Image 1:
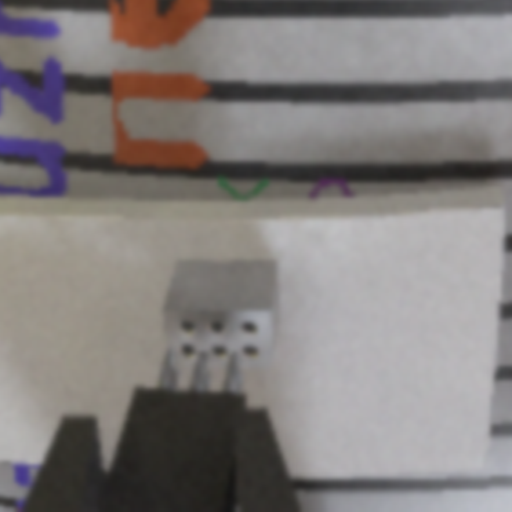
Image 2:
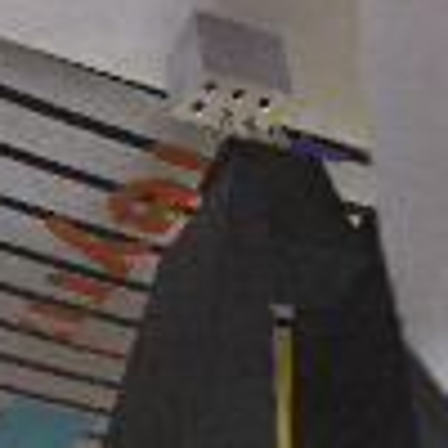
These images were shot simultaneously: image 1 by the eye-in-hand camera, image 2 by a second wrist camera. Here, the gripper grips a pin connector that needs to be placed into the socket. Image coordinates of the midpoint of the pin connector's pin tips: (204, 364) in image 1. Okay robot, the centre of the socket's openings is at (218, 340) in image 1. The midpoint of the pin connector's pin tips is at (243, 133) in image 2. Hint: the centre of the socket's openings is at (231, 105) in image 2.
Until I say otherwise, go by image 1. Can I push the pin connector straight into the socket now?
No. Swing the pin connector's back end 11 degrees closer to the camera, pivoting on its tip. Shift the pin connector 0.9 mm right. Then guide it straight in.
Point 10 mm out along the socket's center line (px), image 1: (206, 394)
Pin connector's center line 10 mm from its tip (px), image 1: (188, 432)
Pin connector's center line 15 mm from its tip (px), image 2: (277, 217)
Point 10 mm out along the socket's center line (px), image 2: (240, 167)
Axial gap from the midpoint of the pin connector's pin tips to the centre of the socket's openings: 4.4 mm
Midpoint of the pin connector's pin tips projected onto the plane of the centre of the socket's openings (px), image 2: (239, 106)
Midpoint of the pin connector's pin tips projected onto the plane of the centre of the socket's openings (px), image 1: (209, 341)
